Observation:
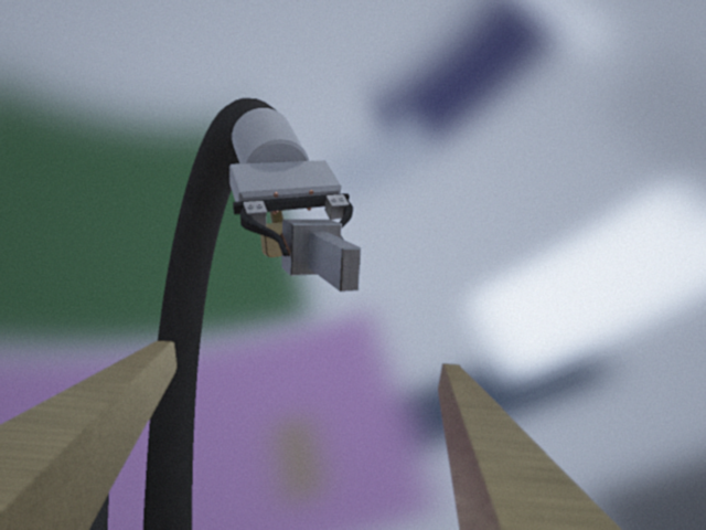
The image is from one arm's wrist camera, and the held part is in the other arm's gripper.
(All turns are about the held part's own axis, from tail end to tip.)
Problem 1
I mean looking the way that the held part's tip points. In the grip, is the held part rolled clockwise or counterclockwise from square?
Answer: counterclockwise
